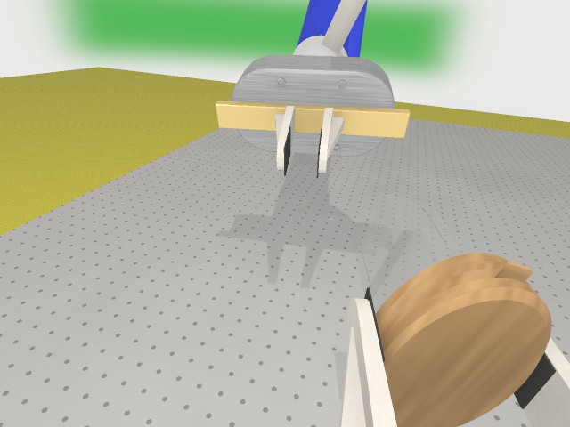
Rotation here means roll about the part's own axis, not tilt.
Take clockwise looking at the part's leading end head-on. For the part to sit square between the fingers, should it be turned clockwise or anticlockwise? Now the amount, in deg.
clockwise, 15.0 degrees

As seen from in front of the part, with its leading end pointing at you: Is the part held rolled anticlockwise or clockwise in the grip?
anticlockwise

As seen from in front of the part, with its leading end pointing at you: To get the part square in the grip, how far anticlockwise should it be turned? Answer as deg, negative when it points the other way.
-15.0
